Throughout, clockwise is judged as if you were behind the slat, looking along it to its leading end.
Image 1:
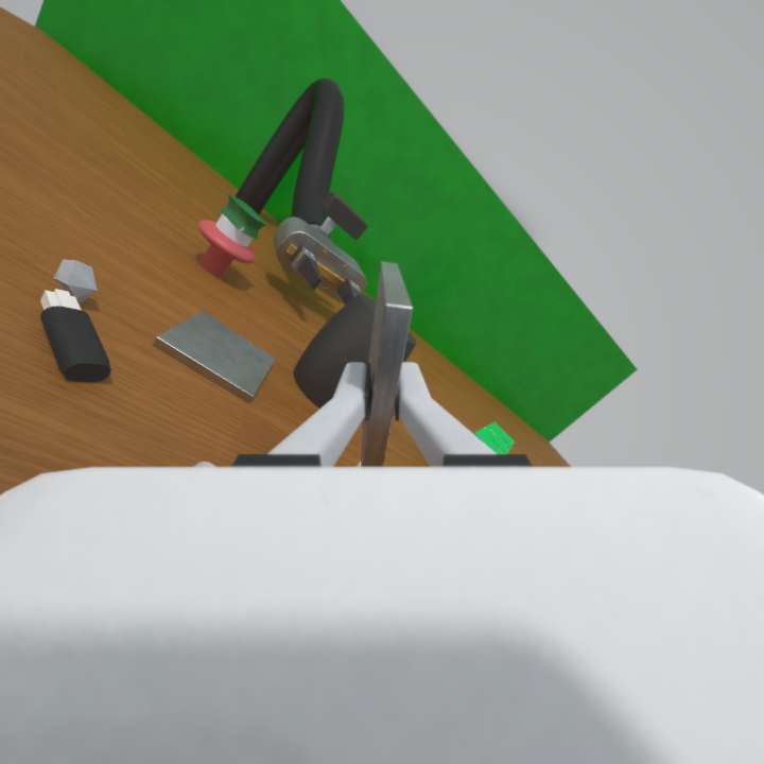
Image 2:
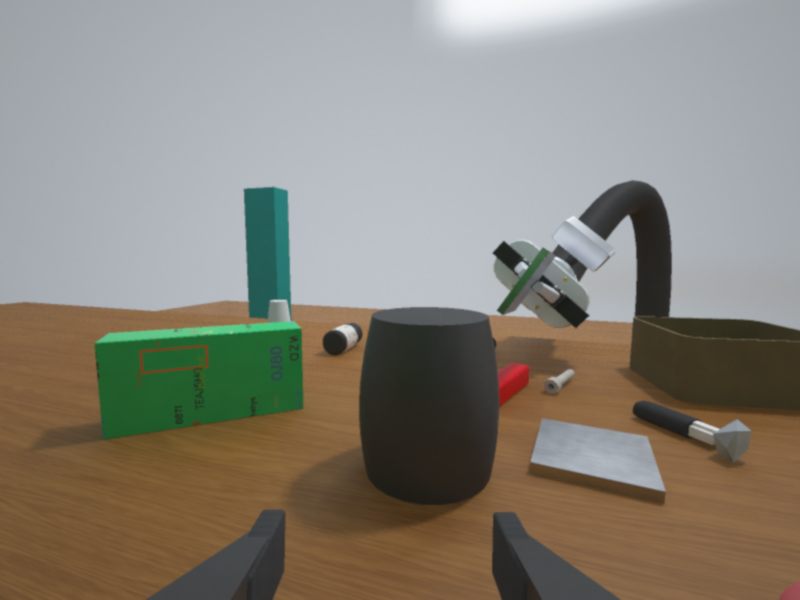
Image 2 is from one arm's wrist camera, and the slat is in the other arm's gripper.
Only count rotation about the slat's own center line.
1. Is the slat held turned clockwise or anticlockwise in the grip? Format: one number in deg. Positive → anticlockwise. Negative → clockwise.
-8
